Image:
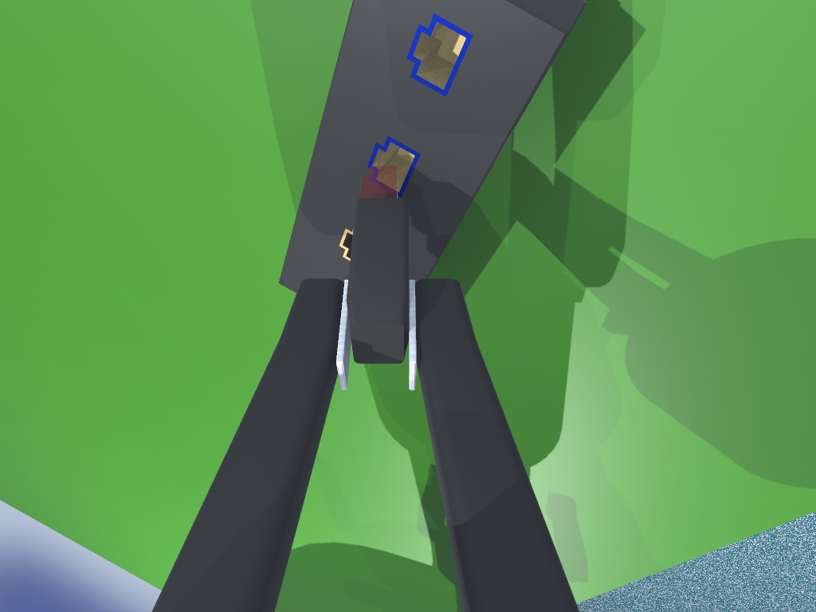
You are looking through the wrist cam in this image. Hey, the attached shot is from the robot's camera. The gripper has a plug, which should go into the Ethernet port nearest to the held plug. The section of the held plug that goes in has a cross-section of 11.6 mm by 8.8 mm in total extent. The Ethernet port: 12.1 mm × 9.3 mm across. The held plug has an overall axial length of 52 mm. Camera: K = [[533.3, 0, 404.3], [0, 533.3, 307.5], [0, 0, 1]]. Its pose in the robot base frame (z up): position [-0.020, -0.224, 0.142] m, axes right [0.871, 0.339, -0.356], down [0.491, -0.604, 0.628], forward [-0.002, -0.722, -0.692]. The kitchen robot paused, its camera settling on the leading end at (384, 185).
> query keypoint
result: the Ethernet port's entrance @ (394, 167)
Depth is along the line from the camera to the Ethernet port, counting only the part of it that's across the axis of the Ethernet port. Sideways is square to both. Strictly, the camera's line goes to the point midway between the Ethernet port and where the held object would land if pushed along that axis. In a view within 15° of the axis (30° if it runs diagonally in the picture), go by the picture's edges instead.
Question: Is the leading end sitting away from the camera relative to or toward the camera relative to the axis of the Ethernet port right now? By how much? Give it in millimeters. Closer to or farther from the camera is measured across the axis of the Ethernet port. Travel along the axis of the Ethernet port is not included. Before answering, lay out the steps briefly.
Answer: Leading end at (384, 185), Ethernet port at (394, 167)
Gap along the axis ≈ 4.3 mm
Pushed straight in, it lands at (390, 177)
Its miss has a component of 9.9 px away from the camera
Scale that way ≈ 3.19 px/mm
Offset = 9.9 / 3.19 = 3.1 mm
=> Away, 3.1 mm
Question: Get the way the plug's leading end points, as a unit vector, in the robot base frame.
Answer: [-0.37, -0.03, -0.93]
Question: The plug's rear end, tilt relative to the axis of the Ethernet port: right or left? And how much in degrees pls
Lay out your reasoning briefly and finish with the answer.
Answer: Leading end at (384, 185)
50 mm back along its center line: (378, 337)
If it were straight, that would be at (284, 307)
The difference has a component of 90.6 px right
At about 5.18 px/mm, that's 90.6 / 5.18 = 17.5 mm
Its rear end leans asin(17.5 / 50) = 20° that way, so its leading end points left
=> Right, 20 degrees
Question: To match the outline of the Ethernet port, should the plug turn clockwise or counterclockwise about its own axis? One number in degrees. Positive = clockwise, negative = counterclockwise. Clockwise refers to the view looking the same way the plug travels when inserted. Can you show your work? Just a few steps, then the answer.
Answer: Across its leading end, its midline runs from (367, 185) to (401, 185)
Matched to the Ethernet port, that would run from (368, 180) to (400, 189)
So it's rolled about 20° counterclockwise
=> +20
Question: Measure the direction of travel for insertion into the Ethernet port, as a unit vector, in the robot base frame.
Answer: [0.00, 0.00, -1.00]
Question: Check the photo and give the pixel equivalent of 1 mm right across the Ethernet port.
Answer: 3.9
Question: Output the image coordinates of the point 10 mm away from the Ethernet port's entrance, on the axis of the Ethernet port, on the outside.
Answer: (379, 186)
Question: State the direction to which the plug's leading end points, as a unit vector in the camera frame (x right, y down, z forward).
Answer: [0.00, -0.75, 0.67]
